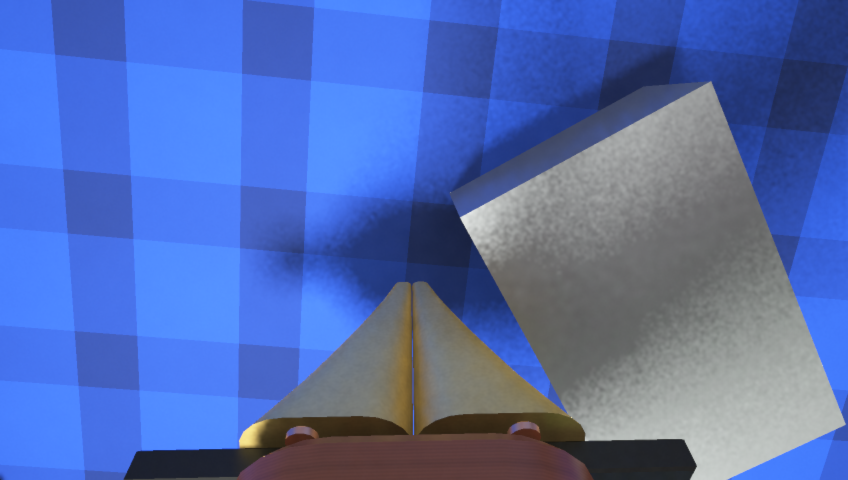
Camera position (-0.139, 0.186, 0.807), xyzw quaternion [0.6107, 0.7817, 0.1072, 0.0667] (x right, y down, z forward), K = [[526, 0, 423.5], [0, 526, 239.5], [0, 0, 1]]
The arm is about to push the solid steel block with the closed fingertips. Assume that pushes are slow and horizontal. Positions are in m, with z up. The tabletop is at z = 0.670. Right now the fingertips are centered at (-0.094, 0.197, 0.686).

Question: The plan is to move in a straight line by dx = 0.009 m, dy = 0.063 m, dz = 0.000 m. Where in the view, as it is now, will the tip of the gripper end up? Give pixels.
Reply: (639, 381)

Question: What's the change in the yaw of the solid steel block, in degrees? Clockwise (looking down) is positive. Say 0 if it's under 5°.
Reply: -25

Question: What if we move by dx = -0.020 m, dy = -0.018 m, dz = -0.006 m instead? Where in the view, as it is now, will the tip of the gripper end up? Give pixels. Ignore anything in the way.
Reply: (358, 198)

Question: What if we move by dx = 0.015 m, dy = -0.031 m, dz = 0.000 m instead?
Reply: (276, 325)
